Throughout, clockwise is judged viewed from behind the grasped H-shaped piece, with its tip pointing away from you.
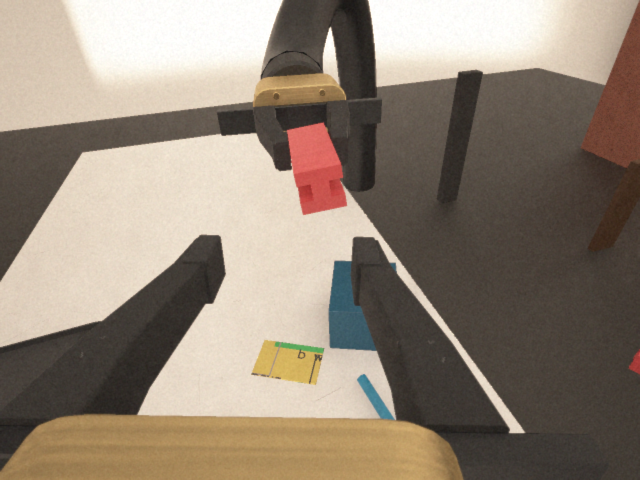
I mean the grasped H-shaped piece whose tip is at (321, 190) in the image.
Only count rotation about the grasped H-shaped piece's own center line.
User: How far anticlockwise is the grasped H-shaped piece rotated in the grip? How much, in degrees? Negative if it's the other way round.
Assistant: -7
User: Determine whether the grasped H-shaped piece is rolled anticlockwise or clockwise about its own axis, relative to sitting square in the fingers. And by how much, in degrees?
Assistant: Clockwise, 7°
